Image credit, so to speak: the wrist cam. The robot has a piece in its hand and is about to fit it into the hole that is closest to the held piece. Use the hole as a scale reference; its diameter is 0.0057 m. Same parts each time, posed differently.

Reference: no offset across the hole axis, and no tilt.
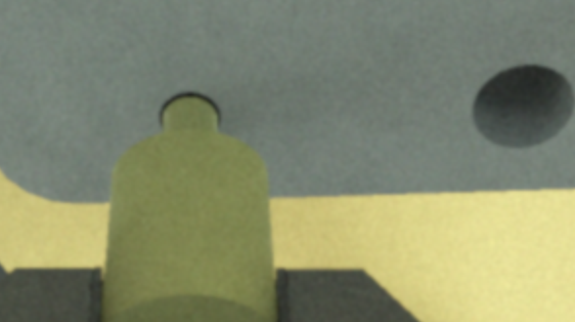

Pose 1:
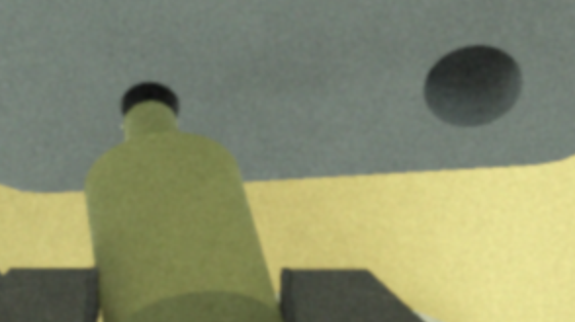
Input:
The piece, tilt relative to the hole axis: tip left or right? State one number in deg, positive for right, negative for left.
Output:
-8
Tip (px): (149, 123)
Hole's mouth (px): (150, 106)
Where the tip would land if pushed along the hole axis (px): (150, 96)
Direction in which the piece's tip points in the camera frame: [-0.13, -0.57, 0.81]

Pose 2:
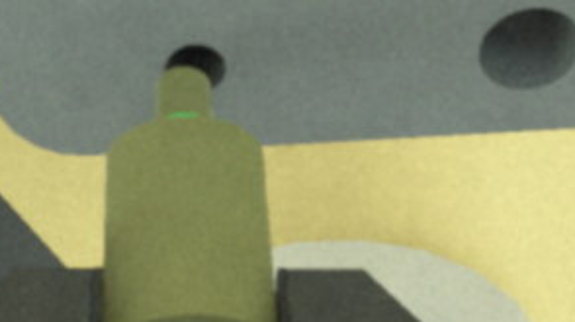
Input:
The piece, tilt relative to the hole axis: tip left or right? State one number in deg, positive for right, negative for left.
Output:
-1
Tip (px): (182, 86)
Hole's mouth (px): (195, 69)
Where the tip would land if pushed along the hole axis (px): (182, 67)
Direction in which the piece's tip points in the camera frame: [-0.01, -0.72, 0.70]

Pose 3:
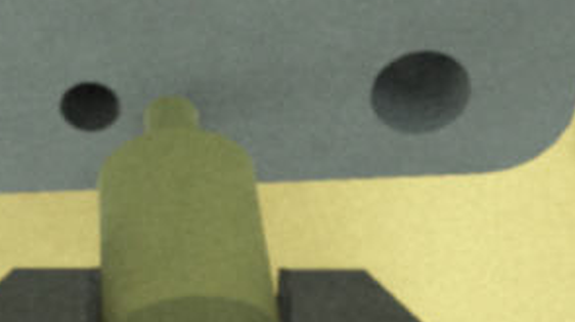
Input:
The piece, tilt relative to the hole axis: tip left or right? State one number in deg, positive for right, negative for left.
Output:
-3
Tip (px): (170, 116)
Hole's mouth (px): (90, 107)
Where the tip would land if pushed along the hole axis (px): (170, 108)
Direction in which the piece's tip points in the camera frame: [-0.06, -0.60, 0.80]
